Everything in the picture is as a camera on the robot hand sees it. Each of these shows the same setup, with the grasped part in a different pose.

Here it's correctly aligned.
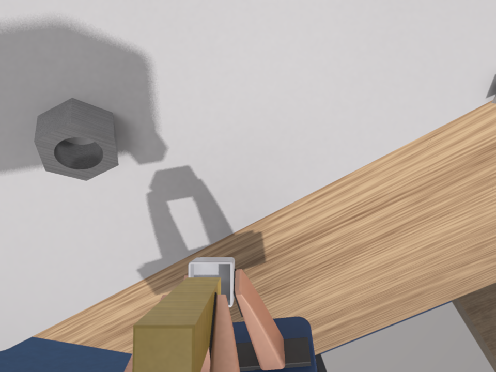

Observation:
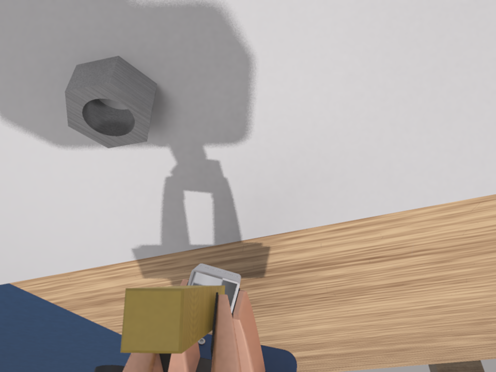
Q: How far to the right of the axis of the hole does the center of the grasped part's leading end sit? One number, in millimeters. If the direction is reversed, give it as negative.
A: 0.0
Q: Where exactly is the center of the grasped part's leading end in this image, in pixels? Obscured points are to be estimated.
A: x=208, y=302

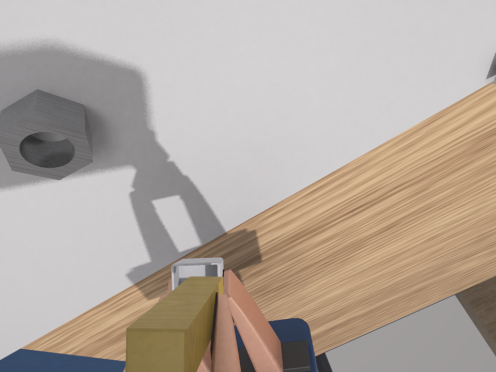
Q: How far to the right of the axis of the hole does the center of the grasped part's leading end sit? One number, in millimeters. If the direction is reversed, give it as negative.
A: 6.4
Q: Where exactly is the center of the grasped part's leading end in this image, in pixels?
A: x=206, y=293

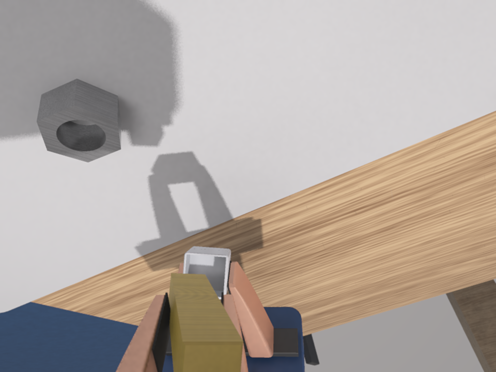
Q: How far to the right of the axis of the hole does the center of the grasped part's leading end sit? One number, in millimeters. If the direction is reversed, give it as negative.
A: -4.6
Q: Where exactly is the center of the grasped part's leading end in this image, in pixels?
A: x=186, y=290
